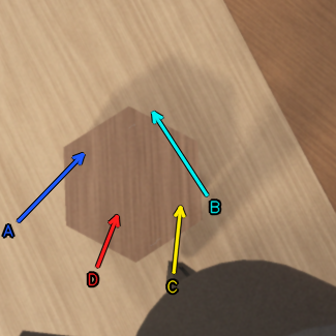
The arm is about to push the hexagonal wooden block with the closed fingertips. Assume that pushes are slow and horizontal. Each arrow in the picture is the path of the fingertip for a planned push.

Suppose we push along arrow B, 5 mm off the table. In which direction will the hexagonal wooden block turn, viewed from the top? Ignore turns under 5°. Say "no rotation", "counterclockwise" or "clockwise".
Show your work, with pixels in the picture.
The push goes from (206, 195) to (153, 112).
In the picture, it goes mostly up.
The center of mass is at (130, 183).
The push's line passes right of the center of mass.
Pushing up, right of the center of mass, turns it counterclockwise.
Answer: counterclockwise
